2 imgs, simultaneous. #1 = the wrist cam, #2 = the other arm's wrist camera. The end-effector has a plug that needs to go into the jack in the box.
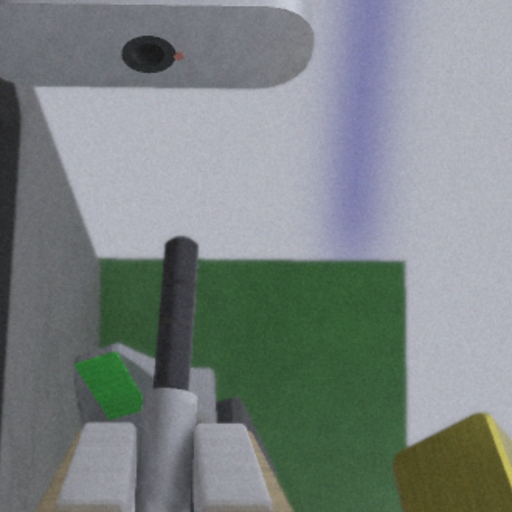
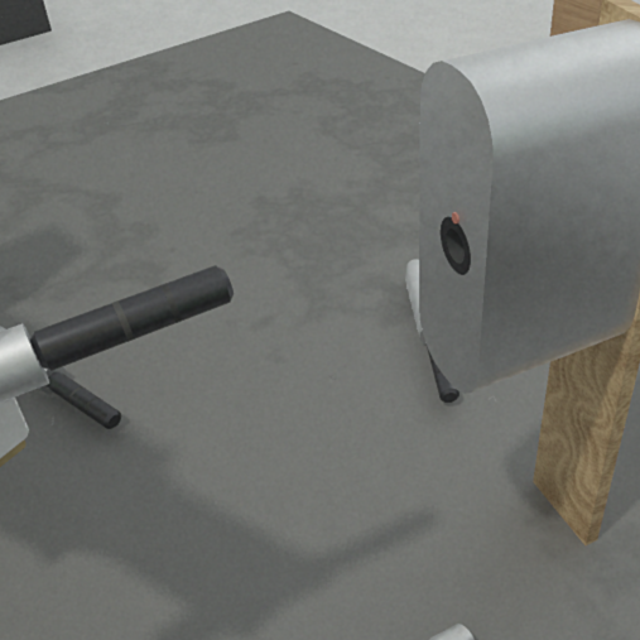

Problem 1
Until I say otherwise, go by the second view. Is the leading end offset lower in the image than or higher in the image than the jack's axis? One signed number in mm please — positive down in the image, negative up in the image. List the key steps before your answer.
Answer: Leading end at (228, 281), jack at (455, 246)
Gap along the axis ≈ 41.8 mm
Pushed straight in, it lands at (455, 213)
Its miss has a component of 30.7 px up in the image
Scale that way ≈ 5.63 px/mm
Offset = 30.7 / 5.63 = 5.5 mm
So: -5.5
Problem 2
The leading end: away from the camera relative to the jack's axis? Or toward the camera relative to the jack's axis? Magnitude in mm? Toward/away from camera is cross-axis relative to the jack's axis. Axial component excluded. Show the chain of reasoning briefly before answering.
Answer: The second view: leading end at (228, 281), jack at (455, 246)
The first view: leading end at (182, 241), jack at (148, 54)
Let g be the gap along the axis, d the offset away from the second view's camera, and s the offset downward in the second view
s ≈ -5.4 mm
In the second view it looks 36.0 mm out along the axis: 0.9 g + 0.43 d + 0.01 s = 36.0
In the first view it looks 31.9 mm out along the axis: 0.77 g - 0.49 d + 0.41 s = 31.9
Solving: g = 41.9 mm, d = -3.8 mm
So: Toward, 3.8 mm
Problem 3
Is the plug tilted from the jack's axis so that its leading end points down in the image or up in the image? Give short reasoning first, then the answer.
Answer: Leading end at (228, 281)
30 mm back along its center line: (36, 353)
If it were straight, that would be at (30, 340)
The difference has a component of 13.8 px down in the image
At about 6.9 px/mm, that's 13.8 / 6.9 = 2.0 mm
Its tail end leans asin(2.0 / 30) = 4° that way, so its leading end points up in the image
So: Up
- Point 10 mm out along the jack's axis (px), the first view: (148, 97)
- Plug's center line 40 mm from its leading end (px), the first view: (166, 451)
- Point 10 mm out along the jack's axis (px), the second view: (406, 261)
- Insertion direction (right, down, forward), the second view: [0.88, -0.31, 0.36]
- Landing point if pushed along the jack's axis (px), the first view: (182, 54)
